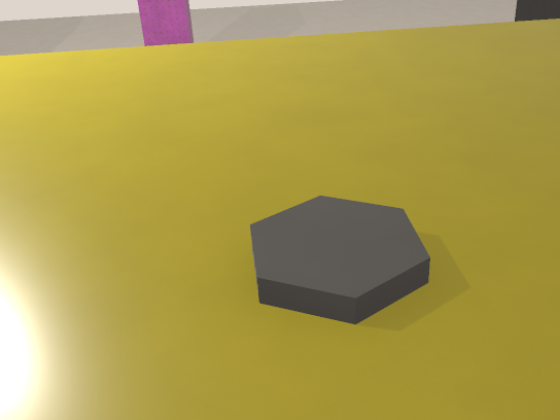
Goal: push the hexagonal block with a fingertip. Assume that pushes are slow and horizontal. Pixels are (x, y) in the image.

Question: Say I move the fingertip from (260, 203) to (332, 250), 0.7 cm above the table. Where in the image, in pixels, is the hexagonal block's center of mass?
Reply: (336, 252)

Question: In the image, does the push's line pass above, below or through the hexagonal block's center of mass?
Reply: Through it

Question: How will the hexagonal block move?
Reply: It slides along with almost no turn.
